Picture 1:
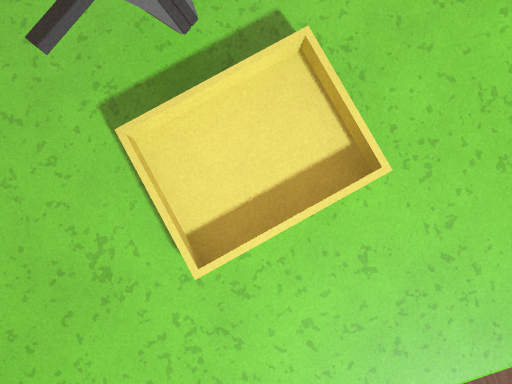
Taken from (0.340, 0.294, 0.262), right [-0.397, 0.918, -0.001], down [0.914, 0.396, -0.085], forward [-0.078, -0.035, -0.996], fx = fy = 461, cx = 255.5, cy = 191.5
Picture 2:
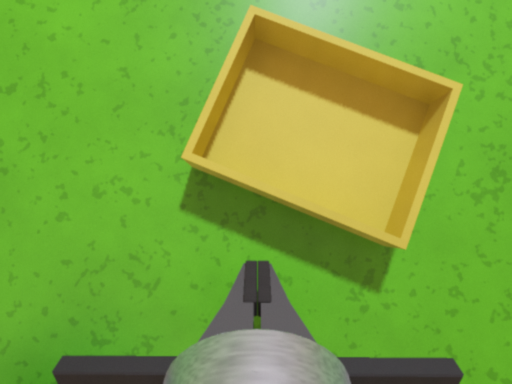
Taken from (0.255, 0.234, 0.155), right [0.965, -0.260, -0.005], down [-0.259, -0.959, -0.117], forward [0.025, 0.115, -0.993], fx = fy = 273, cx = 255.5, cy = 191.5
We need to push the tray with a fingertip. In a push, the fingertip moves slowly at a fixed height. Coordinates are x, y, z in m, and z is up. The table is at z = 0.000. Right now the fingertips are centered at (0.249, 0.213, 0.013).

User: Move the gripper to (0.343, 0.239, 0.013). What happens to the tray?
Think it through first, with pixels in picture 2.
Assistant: The push goes from (257, 267) to (417, 170).
In picture 2, it goes mostly right.
The center of mass is at (317, 130). Projected to the push's height, it's at (319, 126).
The push's line passes below the center of mass.
Pushing right, below the center of mass, turns it counterclockwise.
Answer: It slides, and turns counterclockwise by about 30° (seen from above).

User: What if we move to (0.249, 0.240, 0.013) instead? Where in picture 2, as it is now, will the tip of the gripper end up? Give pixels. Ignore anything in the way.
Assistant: (243, 215)
